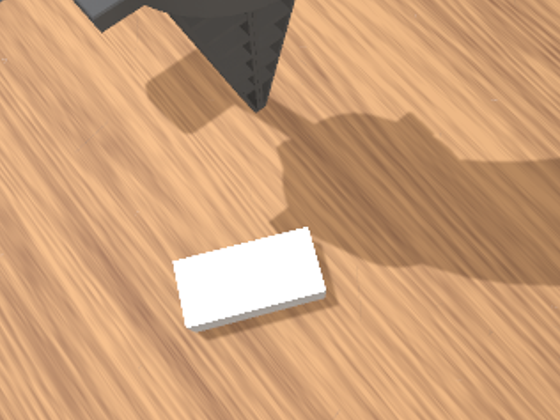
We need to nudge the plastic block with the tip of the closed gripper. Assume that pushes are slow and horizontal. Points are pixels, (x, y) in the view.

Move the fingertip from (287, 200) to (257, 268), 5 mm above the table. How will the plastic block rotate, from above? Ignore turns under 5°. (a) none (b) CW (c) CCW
b
